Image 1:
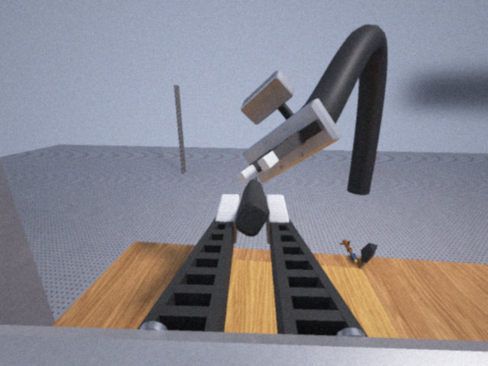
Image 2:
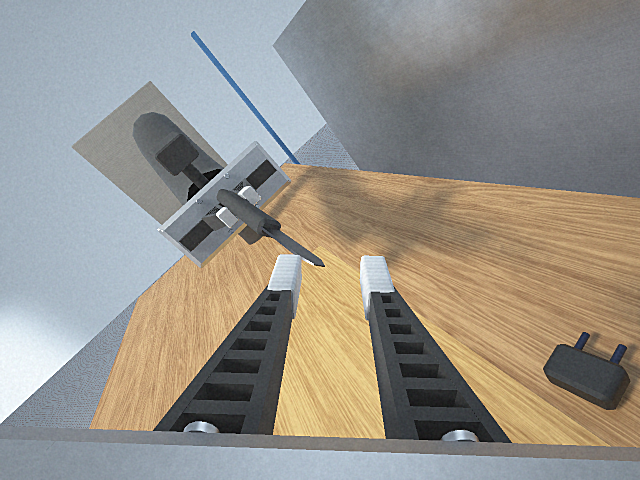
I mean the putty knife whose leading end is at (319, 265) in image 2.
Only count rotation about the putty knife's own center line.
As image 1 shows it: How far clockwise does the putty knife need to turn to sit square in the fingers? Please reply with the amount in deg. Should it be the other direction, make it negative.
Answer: -31

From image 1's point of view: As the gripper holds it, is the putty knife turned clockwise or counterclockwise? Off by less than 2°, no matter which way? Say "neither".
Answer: Clockwise

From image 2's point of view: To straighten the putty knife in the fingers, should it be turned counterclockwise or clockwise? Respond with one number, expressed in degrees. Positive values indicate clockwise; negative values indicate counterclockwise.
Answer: 31

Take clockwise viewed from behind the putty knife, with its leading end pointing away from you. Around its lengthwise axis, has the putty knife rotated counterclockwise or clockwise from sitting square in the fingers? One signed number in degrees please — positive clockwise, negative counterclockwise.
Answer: 31
